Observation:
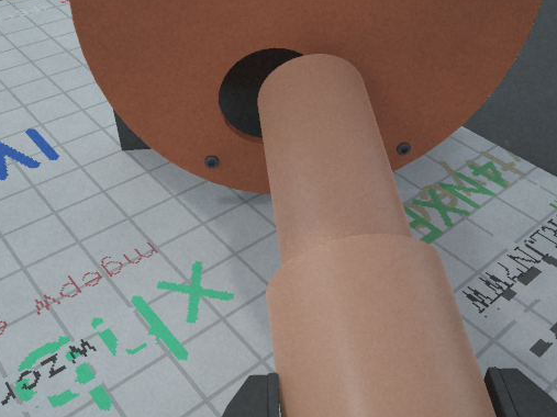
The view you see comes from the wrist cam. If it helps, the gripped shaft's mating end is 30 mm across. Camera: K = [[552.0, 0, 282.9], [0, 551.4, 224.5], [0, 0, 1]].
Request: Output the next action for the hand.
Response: Swing the gripped shaft's back end 4° right and 10° closer to the camera, pivoting on its tip. Move the gripped shaft 10.4 mm left. Then slide it straight in.
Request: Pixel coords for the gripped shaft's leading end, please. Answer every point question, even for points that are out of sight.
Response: (310, 93)
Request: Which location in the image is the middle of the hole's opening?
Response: (273, 99)
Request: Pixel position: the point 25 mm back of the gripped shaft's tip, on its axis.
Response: (325, 160)
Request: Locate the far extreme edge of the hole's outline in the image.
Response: (287, 141)
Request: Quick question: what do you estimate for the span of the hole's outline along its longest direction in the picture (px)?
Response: 109
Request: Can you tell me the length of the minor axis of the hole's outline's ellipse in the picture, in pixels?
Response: 95
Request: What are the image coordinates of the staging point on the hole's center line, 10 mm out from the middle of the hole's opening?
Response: (278, 118)
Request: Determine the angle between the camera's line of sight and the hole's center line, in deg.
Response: 32
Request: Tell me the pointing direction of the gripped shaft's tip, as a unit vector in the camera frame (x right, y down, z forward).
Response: [-0.13, -0.81, 0.57]
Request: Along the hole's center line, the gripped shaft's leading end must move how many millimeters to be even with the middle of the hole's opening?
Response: 2.6 mm
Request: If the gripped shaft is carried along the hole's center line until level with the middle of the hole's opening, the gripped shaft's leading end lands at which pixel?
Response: (308, 89)
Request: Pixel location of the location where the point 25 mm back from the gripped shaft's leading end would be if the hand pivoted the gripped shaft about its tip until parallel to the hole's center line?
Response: (328, 145)
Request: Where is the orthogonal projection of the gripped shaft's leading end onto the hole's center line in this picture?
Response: (274, 104)
